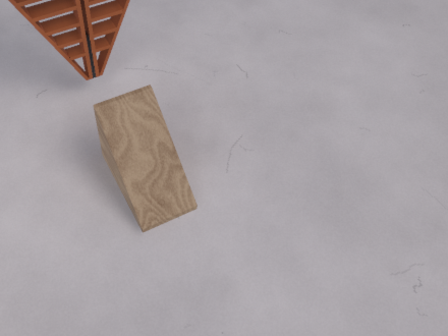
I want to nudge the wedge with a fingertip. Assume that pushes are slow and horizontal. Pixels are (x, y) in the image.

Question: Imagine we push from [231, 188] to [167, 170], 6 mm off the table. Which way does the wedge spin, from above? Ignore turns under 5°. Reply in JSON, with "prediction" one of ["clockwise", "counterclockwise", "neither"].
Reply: {"prediction": "clockwise"}
